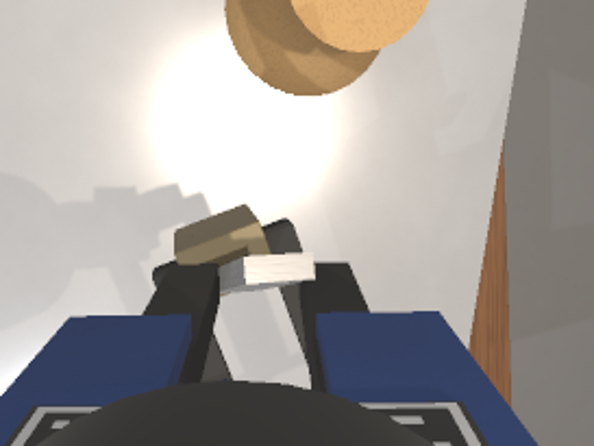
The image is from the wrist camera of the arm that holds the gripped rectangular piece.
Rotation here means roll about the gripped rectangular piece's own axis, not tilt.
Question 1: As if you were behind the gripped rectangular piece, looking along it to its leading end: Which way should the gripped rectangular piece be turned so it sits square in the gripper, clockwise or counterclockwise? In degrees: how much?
clockwise, 4°
